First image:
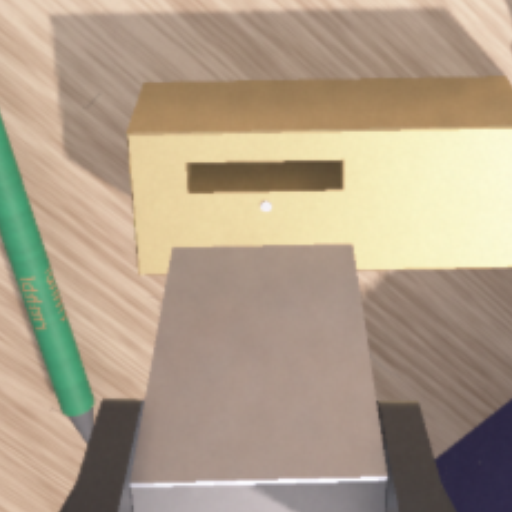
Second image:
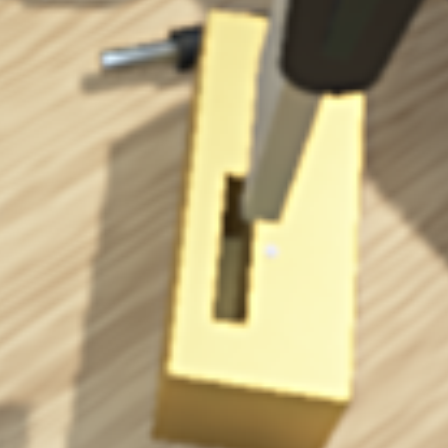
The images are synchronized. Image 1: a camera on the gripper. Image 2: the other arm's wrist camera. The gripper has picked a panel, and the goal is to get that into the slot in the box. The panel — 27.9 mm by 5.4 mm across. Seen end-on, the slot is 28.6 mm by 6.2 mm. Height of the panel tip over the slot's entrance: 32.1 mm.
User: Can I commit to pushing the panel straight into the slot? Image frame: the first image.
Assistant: Yes. It's lined up and straight, so push it straight in.

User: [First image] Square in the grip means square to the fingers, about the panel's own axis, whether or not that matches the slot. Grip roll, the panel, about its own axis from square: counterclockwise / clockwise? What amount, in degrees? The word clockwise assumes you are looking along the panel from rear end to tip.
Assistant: counterclockwise, 2°
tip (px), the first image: (263, 260)
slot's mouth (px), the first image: (265, 176)
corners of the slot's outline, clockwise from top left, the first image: (185, 162), (343, 159), (343, 190), (187, 193)
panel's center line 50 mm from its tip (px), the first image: (260, 470)
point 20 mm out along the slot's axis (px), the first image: (264, 225)
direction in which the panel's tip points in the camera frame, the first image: [-0.03, -0.41, 0.91]
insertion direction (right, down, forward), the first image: [-0.03, -0.41, 0.91]
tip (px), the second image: (267, 141)
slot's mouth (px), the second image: (236, 247)
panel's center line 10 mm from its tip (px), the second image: (279, 102)
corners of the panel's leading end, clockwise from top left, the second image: (256, 63), (291, 68), (280, 226), (242, 220)
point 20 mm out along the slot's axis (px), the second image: (255, 184)
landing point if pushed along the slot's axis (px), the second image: (235, 247)
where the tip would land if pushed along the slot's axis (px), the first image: (264, 176)
